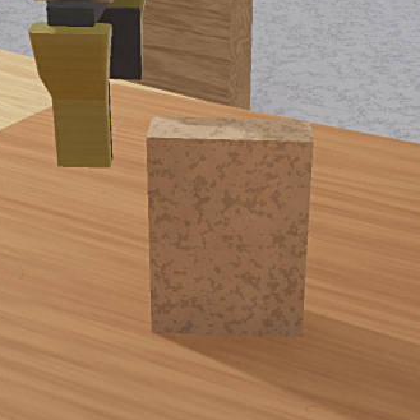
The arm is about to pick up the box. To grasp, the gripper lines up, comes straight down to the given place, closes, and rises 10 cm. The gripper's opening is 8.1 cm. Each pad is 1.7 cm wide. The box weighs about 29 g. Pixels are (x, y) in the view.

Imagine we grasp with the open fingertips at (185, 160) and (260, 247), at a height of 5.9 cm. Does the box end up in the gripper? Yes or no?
Yes
